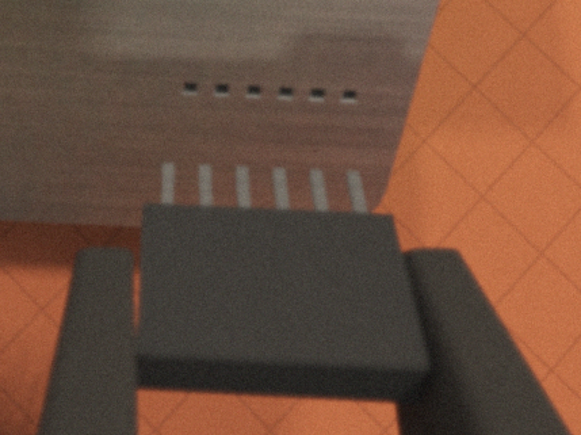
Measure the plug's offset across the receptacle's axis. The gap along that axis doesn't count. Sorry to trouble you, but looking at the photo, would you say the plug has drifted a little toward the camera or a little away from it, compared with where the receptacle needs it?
toward
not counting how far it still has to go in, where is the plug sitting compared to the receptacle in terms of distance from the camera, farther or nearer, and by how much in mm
nearer, 4.8 mm
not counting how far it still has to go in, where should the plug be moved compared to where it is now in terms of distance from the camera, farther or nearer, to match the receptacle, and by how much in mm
farther, 4.8 mm
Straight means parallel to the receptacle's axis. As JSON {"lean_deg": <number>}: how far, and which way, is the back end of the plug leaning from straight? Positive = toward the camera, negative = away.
{"lean_deg": 6.4}
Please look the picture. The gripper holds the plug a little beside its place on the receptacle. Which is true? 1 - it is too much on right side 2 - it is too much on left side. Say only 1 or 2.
2
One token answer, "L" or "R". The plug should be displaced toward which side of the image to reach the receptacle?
R
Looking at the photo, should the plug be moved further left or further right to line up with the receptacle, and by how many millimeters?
Further right, 2.0 mm
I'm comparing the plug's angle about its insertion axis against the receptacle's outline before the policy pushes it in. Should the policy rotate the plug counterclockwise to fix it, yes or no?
No.
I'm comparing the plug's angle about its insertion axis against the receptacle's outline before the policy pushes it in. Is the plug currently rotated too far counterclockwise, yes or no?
Yes.
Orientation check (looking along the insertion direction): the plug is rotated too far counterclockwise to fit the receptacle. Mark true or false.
True
